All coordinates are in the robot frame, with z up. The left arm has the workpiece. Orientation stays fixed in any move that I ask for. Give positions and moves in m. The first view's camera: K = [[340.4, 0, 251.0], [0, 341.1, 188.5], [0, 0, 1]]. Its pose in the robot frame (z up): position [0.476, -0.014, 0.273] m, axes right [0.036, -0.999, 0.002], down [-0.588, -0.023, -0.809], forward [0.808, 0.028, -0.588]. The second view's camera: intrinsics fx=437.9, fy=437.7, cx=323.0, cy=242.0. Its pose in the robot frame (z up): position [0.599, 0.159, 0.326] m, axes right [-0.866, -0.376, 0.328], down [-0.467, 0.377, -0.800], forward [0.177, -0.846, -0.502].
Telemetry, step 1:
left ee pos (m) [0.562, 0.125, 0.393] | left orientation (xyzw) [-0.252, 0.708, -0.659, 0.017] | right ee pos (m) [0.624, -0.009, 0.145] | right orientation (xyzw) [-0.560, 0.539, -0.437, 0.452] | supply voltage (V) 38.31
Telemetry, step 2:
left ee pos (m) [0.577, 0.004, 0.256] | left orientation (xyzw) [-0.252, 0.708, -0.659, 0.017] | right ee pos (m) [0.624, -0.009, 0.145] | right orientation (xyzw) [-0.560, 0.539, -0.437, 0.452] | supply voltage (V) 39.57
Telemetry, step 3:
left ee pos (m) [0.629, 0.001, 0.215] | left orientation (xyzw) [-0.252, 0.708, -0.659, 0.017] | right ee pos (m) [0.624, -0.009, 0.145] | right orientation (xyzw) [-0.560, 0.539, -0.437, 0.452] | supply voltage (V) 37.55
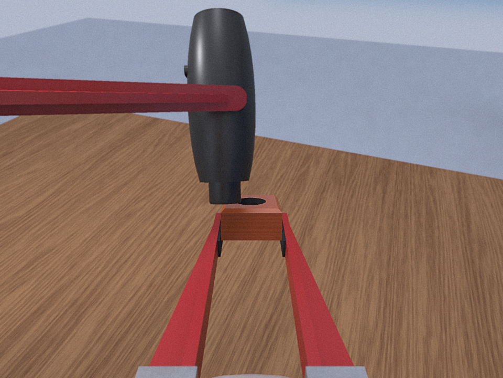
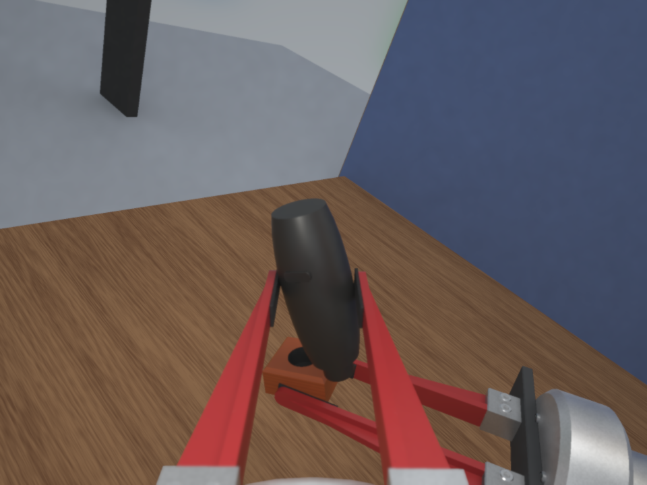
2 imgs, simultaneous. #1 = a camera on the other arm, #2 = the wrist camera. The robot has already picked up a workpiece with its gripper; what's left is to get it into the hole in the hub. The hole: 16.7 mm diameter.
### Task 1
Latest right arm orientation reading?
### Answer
[-0.560, 0.539, -0.437, 0.452]
